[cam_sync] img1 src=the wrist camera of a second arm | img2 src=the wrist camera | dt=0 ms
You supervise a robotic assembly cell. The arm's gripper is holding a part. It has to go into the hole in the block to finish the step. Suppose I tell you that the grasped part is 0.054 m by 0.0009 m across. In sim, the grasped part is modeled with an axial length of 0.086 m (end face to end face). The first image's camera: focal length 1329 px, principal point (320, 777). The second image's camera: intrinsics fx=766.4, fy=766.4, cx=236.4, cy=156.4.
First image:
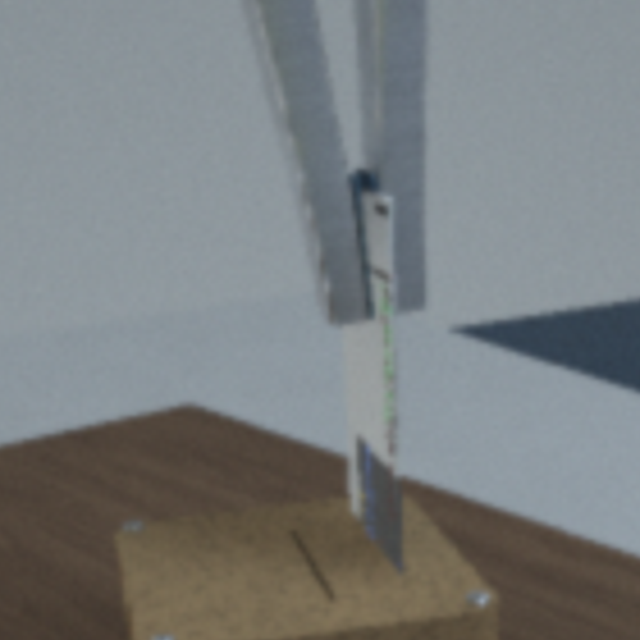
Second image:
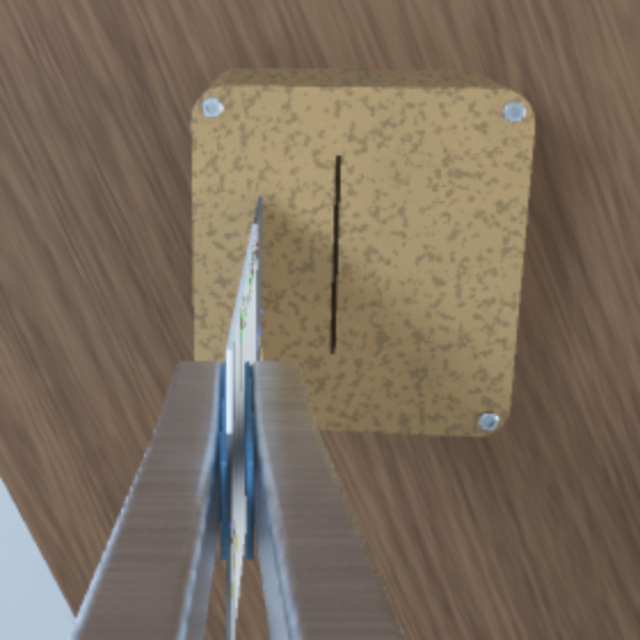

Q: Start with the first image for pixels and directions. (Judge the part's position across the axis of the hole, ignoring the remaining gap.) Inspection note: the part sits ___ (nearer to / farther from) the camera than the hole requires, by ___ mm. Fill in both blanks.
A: Farther from, 14.0 mm
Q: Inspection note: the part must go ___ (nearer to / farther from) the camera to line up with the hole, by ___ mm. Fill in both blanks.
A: Nearer to, 14.0 mm
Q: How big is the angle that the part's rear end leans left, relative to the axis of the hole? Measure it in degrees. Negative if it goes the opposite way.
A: 0
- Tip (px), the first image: (375, 540)
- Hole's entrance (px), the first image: (311, 563)
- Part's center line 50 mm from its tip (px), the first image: (367, 346)
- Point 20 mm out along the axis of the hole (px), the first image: (306, 487)
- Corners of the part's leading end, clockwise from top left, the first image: (352, 511), (355, 511), (402, 573), (398, 573)
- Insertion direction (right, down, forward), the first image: [0.06, 0.87, 0.49]
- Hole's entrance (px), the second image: (335, 257)
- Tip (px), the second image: (260, 292)
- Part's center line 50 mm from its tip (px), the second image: (246, 390)
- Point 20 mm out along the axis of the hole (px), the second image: (338, 287)
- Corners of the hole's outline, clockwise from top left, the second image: (335, 159), (341, 159), (335, 351), (329, 350)
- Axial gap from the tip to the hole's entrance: 0.2 mm
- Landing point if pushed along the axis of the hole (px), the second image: (260, 292)
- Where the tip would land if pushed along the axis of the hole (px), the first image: (376, 541)
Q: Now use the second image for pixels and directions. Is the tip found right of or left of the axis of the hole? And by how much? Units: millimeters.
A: Left, 19.5 mm
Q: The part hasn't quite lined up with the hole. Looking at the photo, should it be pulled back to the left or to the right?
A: It should be pulled back to the right.
